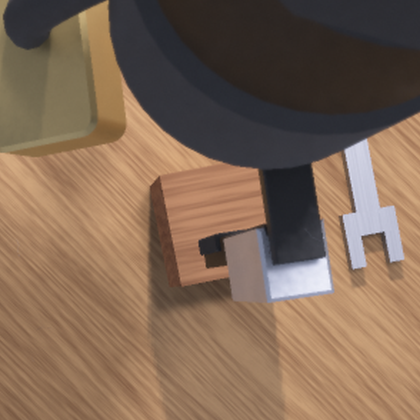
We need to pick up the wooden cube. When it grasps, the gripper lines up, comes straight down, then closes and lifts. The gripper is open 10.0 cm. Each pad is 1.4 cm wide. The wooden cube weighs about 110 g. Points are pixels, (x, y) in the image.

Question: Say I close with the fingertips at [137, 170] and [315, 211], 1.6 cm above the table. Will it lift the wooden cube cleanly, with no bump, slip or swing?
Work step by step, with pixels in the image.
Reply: Way in: clear.
The fingers overlap it by 4.1 cm from their tips.
Width at the pads: 6.2 cm
Once gripped, the pads press on it about 10° from head-on.
Weight: about 110 g
Center of mass: [217, 223], 2.1 cm horizontally from the middle of where it's gripped
The pads can hold that.
Answer: Yes.
